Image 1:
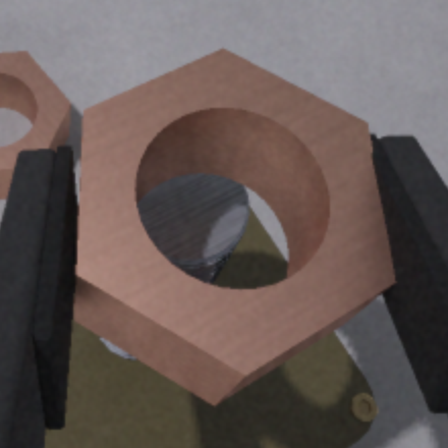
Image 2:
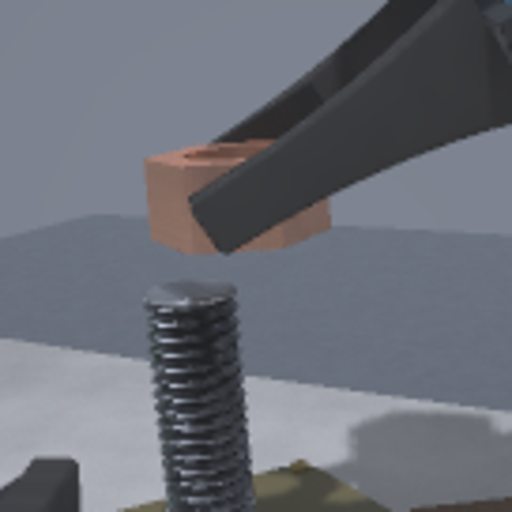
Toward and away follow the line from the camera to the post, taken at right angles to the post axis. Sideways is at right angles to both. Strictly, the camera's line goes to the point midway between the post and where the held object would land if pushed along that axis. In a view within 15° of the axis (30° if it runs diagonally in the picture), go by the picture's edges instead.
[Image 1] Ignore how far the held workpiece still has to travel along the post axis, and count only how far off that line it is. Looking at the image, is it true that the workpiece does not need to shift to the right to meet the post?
Yes
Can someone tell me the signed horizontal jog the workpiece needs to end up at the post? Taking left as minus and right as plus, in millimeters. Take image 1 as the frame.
-6 mm
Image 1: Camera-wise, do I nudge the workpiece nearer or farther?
farther
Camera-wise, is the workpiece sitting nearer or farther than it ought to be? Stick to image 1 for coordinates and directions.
nearer
